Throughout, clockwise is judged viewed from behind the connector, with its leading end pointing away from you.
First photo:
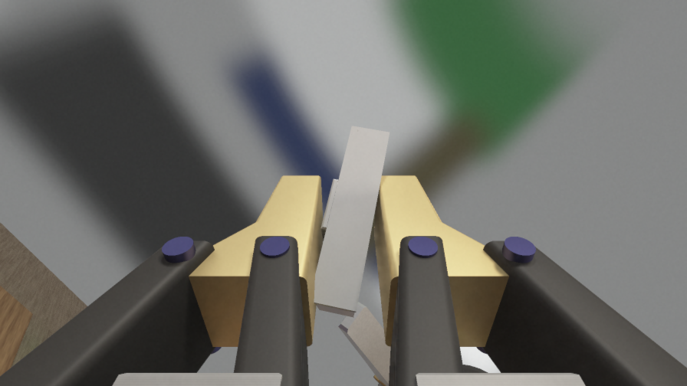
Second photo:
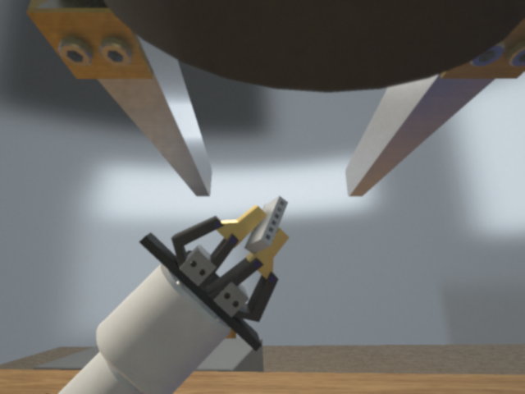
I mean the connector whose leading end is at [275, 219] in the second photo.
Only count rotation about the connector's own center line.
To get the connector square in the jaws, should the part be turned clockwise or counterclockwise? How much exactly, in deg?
Counterclockwise, 11.6 degrees
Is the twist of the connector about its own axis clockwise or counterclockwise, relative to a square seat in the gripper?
Clockwise
